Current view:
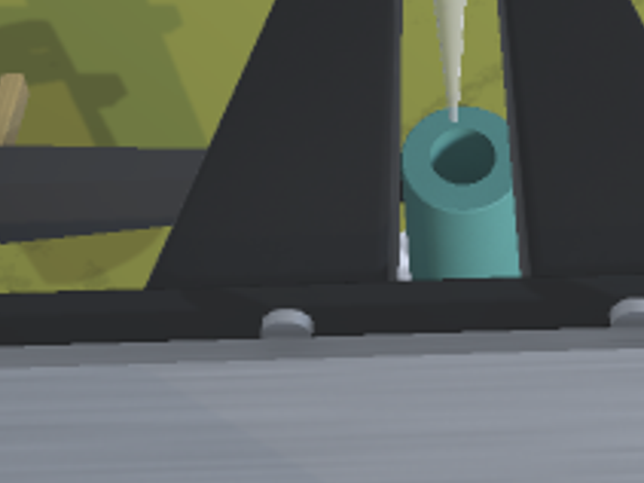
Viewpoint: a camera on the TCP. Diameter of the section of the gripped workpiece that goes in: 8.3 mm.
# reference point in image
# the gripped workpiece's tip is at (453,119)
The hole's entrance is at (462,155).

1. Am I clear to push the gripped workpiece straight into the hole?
Yes. It's lined up and straight, so slide it straight in.
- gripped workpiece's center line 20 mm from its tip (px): (451,55)
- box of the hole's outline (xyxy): [429, 128, 495, 184]
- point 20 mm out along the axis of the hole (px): (461,94)
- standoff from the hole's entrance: 11.2 mm
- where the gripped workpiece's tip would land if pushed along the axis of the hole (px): (454,152)
